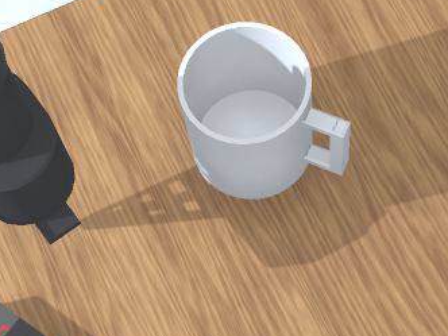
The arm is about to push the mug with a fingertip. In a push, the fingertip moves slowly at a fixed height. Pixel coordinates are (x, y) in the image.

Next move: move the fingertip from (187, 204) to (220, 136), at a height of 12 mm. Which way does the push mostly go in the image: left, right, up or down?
up

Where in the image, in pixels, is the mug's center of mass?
(257, 121)

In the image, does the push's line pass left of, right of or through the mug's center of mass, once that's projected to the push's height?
Left of it

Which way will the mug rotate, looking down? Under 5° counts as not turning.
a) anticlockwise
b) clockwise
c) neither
b
